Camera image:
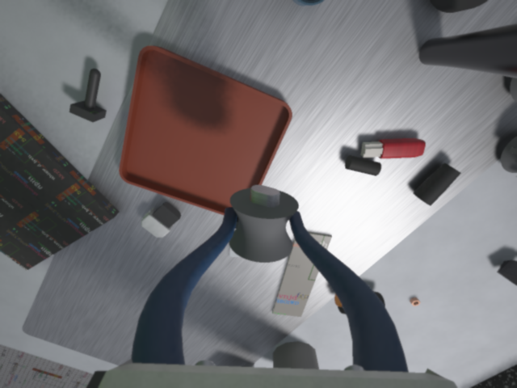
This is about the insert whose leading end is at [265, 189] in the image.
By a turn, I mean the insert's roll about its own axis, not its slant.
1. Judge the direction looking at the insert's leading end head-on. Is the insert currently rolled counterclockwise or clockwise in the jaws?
Clockwise
